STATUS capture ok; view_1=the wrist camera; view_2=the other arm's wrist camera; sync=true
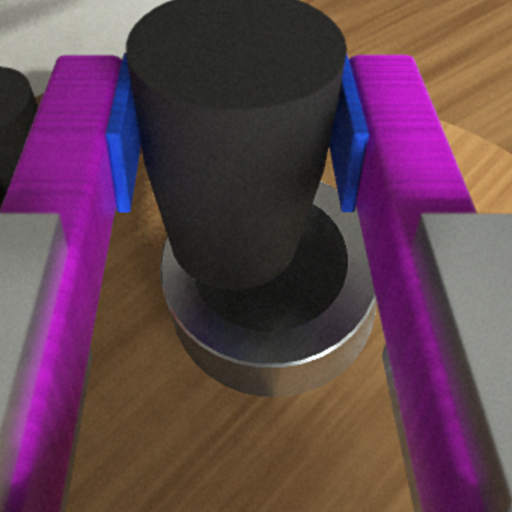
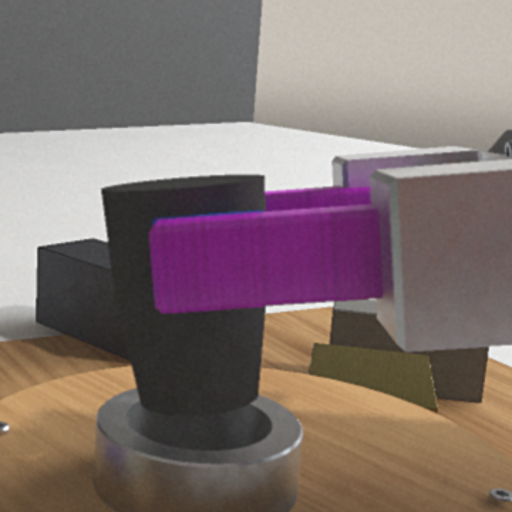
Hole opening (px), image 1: (268, 256)
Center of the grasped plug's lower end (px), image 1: (233, 236)
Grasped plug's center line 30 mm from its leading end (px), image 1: (235, 92)
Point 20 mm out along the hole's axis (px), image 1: (262, 187)
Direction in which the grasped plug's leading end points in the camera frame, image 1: [0.00, 0.79, 0.62]
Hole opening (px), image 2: (199, 419)
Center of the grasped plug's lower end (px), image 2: (199, 397)
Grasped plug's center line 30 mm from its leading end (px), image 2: (186, 230)
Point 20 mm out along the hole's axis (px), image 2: (206, 315)
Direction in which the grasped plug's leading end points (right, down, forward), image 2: [0.08, 0.99, 0.14]
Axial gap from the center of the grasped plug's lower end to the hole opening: 6.5 mm
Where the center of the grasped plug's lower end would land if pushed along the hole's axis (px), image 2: (197, 431)
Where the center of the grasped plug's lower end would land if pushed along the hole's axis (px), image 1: (236, 256)
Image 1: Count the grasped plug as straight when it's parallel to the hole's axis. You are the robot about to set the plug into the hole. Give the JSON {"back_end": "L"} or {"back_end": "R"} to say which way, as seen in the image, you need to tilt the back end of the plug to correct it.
{"back_end": "L"}
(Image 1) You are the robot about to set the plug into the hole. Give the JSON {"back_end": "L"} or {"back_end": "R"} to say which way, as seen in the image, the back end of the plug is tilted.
{"back_end": "R"}
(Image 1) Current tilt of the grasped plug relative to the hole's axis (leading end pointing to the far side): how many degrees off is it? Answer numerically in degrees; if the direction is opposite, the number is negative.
-8
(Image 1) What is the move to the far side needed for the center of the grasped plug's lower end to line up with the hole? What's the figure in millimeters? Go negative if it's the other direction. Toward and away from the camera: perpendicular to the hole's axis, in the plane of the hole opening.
-0.7
